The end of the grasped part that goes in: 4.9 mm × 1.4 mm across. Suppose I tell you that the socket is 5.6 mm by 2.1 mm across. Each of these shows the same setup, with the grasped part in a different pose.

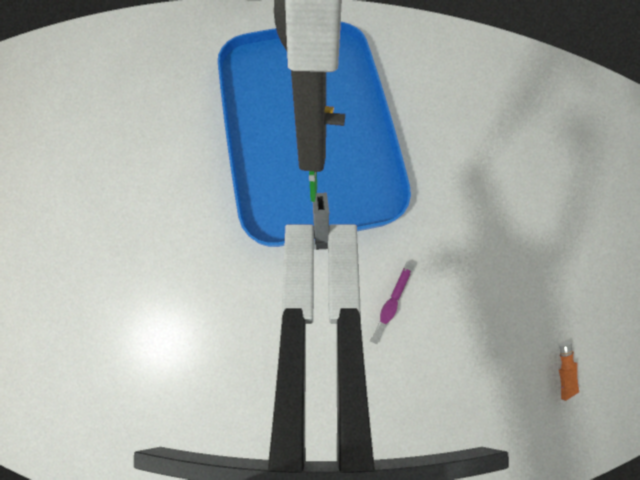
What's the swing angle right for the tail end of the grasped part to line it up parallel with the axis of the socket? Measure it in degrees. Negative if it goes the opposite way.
0
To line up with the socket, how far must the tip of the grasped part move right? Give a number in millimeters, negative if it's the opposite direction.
2.0
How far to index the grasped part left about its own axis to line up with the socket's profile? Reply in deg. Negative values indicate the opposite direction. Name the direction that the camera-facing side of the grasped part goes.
-13
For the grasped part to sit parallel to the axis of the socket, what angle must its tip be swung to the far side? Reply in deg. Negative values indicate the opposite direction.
-1
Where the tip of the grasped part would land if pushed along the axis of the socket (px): [314, 208]
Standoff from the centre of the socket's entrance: 6.2 mm

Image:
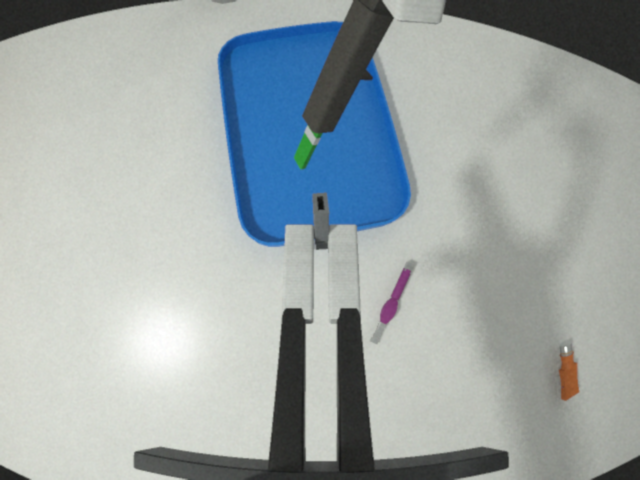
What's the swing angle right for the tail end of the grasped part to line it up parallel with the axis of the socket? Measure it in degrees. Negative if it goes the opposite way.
-21
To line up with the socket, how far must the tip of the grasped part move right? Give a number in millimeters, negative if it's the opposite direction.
5.9
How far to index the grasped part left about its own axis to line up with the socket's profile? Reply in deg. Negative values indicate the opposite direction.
23
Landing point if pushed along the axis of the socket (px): [302, 203]
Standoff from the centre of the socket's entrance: 18.4 mm

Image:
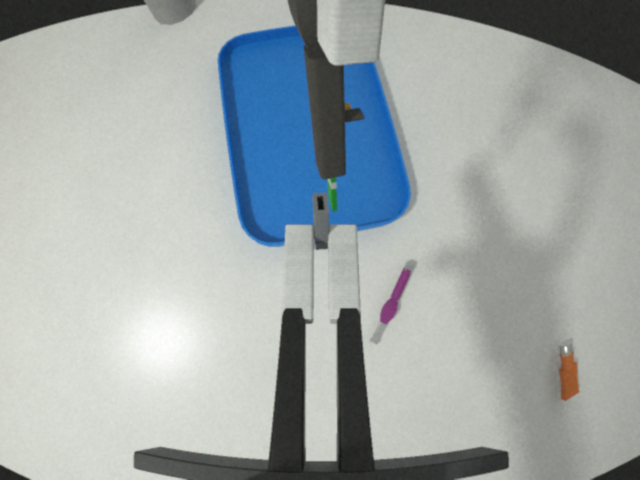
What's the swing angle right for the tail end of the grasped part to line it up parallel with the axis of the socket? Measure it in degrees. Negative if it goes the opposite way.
3
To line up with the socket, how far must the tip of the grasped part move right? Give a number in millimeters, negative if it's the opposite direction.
-3.8
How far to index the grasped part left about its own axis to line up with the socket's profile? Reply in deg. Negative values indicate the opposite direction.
8
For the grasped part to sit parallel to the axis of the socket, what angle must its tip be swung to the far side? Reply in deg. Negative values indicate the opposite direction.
2
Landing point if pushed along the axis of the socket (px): [332, 222]
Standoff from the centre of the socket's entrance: 8.6 mm

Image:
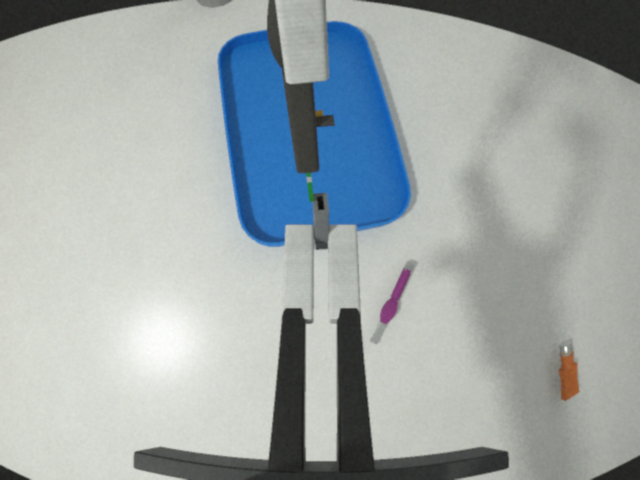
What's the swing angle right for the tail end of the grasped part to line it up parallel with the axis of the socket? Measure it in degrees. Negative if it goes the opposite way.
2
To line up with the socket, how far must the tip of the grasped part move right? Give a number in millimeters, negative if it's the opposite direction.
3.0
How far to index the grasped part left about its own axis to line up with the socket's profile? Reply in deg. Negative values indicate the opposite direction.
0
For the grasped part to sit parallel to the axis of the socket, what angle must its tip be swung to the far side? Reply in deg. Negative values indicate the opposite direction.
0
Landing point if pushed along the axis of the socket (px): [311, 197]
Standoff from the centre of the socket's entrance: 0.2 mm

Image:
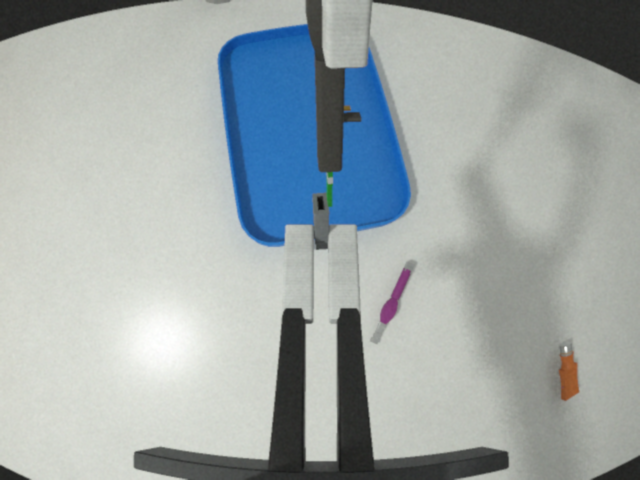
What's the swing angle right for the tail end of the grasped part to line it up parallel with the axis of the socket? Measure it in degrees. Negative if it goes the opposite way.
0
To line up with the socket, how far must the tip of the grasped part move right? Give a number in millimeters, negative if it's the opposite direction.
-2.8
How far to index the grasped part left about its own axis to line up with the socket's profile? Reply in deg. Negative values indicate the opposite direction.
0
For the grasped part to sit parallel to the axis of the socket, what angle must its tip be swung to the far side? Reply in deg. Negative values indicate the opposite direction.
7
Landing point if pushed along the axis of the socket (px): [329, 205]
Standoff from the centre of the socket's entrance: 1.4 mm

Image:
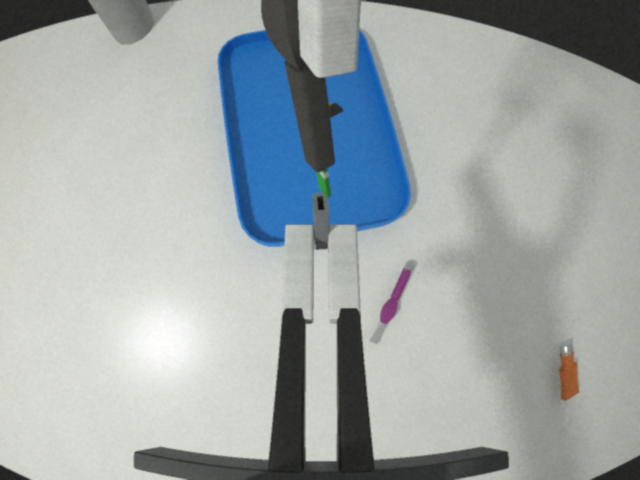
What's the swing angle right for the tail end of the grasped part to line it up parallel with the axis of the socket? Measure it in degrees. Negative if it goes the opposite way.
6
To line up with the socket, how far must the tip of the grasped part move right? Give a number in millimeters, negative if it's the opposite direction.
-1.5
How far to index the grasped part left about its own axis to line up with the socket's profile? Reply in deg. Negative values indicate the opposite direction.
29
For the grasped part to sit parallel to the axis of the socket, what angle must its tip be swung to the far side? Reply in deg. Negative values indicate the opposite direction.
-2
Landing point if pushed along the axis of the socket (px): [325, 198]
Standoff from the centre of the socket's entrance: 2.5 mm

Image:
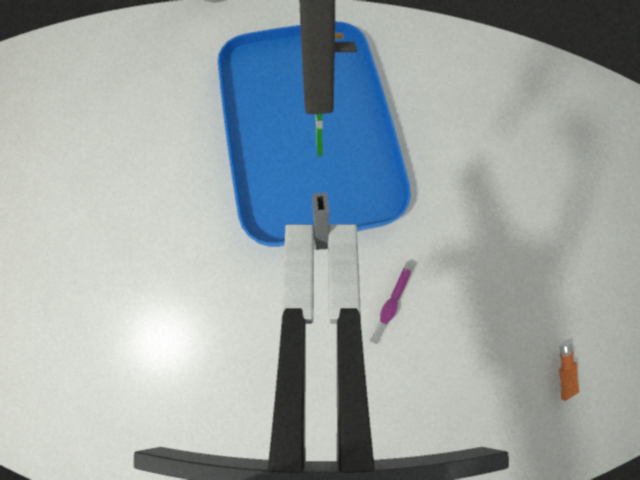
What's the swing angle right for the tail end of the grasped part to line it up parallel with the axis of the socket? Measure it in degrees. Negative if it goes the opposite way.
0
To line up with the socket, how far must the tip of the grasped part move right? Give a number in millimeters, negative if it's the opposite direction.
0.1
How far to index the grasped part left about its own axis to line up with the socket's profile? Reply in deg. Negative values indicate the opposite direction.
0
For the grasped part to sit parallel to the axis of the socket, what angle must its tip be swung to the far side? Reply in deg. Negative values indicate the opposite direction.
0
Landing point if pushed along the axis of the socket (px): [320, 203]
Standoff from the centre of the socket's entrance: 23.2 mm

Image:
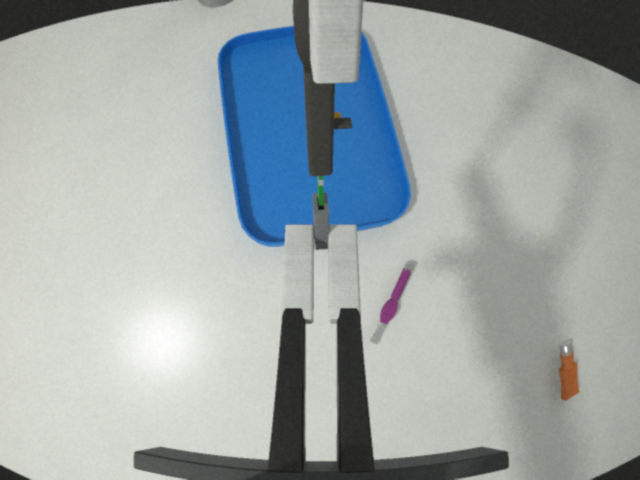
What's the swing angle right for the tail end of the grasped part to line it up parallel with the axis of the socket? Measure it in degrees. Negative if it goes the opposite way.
0
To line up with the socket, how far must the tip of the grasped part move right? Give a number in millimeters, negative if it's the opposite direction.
0.0
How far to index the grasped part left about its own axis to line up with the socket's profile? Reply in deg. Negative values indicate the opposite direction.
0
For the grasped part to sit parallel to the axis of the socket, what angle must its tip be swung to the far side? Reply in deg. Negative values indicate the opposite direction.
0
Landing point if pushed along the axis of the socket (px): [320, 203]
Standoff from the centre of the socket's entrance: 1.5 mm
